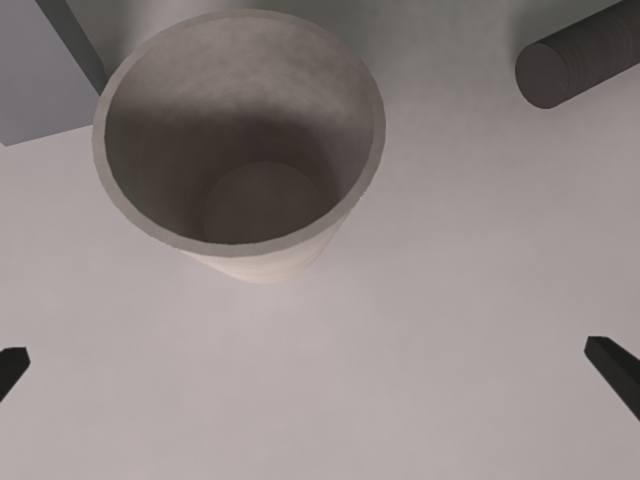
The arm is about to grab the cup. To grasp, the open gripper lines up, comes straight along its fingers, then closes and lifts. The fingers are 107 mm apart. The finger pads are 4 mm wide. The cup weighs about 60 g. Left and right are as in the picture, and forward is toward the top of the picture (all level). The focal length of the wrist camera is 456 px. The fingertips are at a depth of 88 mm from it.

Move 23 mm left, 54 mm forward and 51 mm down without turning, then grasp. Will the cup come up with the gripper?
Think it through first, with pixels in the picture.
Open fingertips: (83, 205) and (401, 201)
Their height above the table: 44 mm
Way in: clear.
The fingers overlap it by 40 mm from their tips.
Width at the pads: 69 mm
Once gripped, the pads press on it about 20° from head-on.
Weight: about 60 g
Center of mass: (256, 182)
The pads can hold that.
Answer: Yes

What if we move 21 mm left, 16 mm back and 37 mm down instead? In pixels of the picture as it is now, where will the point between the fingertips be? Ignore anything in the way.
(227, 431)
